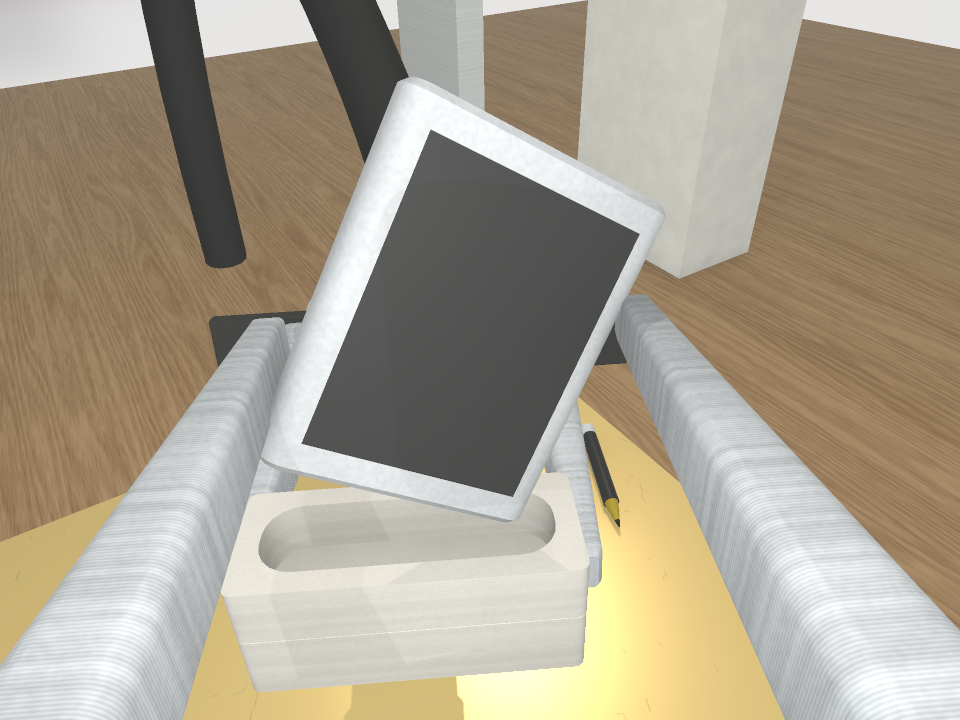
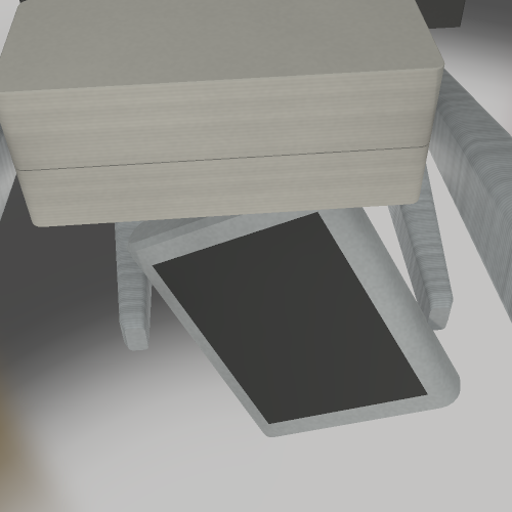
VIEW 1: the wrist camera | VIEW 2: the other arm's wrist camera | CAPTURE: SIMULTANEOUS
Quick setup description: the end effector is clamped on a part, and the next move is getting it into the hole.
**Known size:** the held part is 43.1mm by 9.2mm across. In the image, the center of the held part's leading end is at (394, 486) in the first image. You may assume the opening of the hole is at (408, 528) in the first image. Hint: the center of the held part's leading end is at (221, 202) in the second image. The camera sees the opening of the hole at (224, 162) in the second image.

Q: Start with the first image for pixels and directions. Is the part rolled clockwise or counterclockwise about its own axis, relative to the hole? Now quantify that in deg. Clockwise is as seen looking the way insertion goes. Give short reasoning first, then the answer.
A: Across its leading end, its midline runs from (260, 454) to (506, 513)
Matched to the hole, that would run from (262, 440) to (515, 529)
So it's rolled about 14° counterclockwise
=> counterclockwise, 14°

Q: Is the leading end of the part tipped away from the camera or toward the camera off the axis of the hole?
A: toward

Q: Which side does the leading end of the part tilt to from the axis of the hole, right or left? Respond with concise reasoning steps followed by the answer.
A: Leading end at (394, 486)
50 mm back along its center line: (533, 173)
If it were straight, that would be at (349, 152)
The difference has a component of 192.9 px right
At about 7.91 px/mm, that's 192.9 / 7.91 = 24.4 mm
Its tail end leans asin(24.4 / 50) = 29° that way, so its leading end points left
=> left

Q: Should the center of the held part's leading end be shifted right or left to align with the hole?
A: right

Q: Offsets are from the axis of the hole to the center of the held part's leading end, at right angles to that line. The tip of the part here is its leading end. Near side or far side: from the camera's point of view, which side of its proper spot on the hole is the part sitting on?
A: Near side

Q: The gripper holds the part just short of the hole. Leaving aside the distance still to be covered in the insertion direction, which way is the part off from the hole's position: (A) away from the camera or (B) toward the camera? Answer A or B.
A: B

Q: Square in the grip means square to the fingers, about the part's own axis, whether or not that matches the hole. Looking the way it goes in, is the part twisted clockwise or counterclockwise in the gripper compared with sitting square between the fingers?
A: It's twisted counterclockwise in the gripper.

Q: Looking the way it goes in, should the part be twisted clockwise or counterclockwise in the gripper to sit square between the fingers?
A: It should be twisted clockwise in the gripper.

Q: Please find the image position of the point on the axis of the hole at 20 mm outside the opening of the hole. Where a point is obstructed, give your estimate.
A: (396, 432)

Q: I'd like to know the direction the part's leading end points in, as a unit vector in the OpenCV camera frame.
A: [-0.41, 0.90, 0.18]

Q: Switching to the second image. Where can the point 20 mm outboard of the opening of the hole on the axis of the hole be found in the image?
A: (229, 246)

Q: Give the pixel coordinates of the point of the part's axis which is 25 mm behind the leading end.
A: (290, 305)

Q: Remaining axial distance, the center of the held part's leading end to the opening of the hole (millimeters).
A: 13.2 mm

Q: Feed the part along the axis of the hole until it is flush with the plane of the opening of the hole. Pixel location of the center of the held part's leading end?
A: (218, 144)

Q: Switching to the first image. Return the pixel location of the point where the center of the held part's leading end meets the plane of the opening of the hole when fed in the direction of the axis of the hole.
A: (402, 548)
